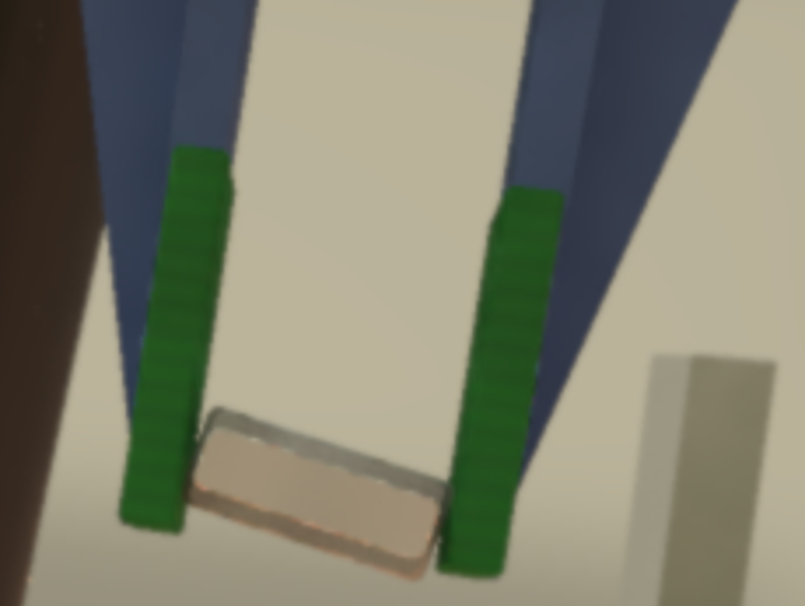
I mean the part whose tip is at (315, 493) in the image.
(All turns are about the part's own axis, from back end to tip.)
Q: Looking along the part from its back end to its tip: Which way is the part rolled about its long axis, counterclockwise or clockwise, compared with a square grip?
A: Counterclockwise
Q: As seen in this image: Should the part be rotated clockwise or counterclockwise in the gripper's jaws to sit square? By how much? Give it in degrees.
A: 10 deg counterclockwise
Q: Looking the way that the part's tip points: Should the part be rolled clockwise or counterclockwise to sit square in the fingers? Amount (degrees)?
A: 10 deg clockwise
